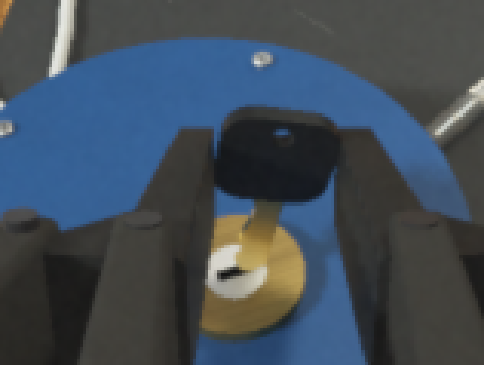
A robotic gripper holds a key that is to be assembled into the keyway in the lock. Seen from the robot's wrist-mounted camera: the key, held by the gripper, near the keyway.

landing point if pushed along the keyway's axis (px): [246, 267]
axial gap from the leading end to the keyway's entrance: 0.4 mm
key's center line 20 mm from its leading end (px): [262, 206]

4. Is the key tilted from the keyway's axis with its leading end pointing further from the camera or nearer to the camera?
nearer
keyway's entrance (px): [235, 271]

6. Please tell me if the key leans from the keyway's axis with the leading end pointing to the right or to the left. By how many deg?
12.2° left

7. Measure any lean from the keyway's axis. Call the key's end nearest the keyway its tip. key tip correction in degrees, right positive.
12.2

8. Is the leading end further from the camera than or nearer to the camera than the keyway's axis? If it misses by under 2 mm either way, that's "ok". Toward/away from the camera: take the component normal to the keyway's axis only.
ok

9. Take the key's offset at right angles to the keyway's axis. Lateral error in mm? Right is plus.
2.5 mm

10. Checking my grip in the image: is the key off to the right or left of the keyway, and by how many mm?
Right, 2.5 mm
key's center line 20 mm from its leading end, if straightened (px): [240, 211]
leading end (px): [246, 266]

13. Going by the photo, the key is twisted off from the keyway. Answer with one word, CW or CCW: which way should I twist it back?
CCW

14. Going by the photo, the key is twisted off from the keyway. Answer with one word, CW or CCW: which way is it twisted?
CW
